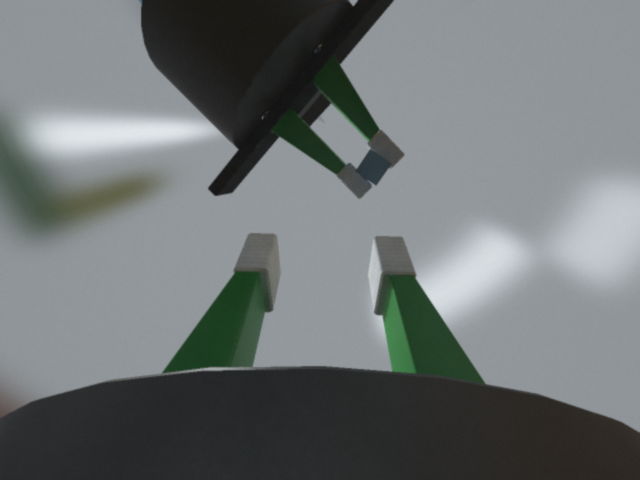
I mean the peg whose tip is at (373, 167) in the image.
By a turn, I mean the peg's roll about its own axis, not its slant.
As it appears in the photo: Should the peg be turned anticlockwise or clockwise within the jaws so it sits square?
Clockwise
